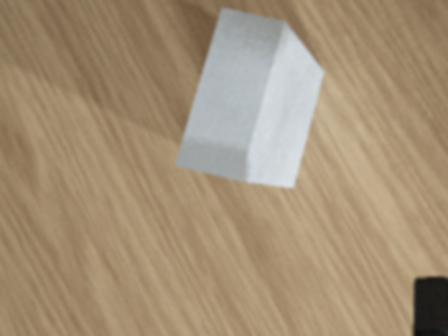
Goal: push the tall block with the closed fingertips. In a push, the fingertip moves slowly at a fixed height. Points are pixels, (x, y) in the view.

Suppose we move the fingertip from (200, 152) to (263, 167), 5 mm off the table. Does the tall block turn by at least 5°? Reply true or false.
true

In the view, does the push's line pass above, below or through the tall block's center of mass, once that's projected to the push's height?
Below it

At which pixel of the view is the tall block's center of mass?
(262, 110)

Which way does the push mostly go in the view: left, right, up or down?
right
